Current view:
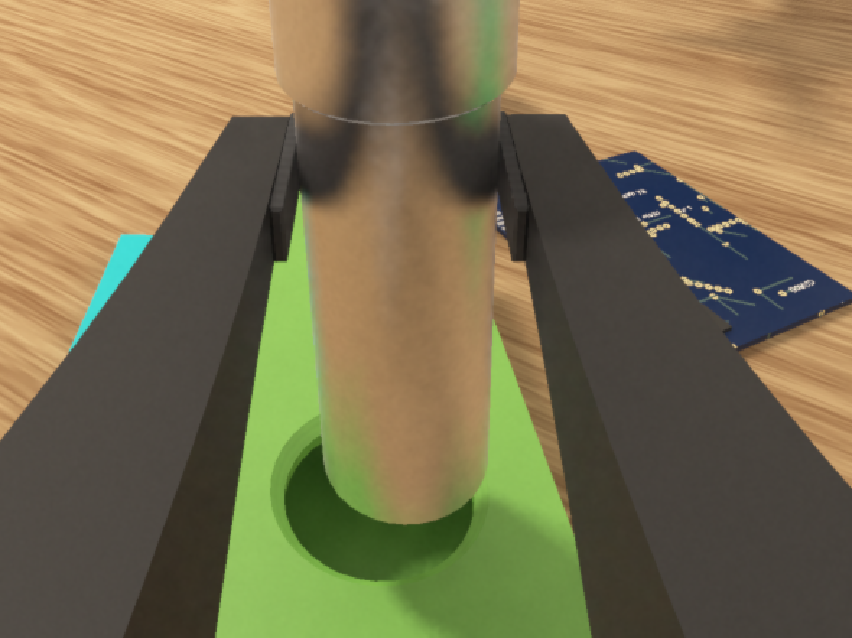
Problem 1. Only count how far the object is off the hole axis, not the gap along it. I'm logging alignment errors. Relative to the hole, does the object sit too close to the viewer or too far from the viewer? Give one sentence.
It sits too close to the viewer.
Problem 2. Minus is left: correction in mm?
-3 mm
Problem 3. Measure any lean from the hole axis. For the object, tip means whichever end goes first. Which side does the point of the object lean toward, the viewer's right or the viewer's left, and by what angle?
The viewer's right, 3°
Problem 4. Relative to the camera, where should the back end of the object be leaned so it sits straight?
Away from the camera
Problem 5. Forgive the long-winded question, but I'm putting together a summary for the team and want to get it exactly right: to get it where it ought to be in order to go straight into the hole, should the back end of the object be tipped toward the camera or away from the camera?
Away
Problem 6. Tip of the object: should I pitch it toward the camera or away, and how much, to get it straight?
Toward, 2°
